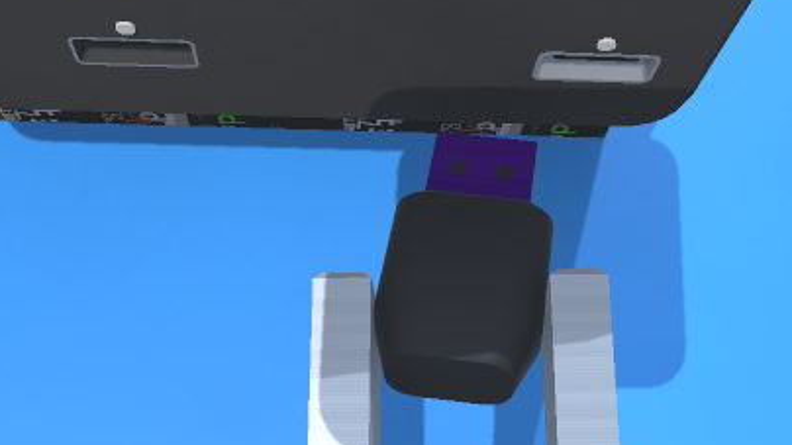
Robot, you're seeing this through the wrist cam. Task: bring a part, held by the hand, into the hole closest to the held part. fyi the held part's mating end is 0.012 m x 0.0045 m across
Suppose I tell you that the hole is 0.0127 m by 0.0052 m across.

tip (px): x=486, y=148
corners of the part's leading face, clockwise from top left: x=437, y=129, x=538, y=140, x=535, y=166, x=437, y=156
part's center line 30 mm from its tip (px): x=452, y=354
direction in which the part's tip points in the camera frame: [0.15, -0.76, 0.63]
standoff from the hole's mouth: 4.9 mm
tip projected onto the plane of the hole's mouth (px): x=485, y=111
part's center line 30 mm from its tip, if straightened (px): x=492, y=396
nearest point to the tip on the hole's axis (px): x=598, y=107

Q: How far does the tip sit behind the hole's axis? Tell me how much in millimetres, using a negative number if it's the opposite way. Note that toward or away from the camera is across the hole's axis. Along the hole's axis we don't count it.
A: 9.2

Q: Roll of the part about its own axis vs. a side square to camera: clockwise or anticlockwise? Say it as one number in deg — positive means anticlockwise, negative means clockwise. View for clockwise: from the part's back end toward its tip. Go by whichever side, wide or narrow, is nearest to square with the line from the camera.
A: 5

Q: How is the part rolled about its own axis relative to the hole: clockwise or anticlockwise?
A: anticlockwise

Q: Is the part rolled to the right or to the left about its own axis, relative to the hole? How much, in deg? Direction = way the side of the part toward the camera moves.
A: left, 6 degrees

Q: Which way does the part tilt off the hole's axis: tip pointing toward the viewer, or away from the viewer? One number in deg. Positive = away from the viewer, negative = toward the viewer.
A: 21

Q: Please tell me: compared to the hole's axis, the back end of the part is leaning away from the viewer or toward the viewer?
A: toward
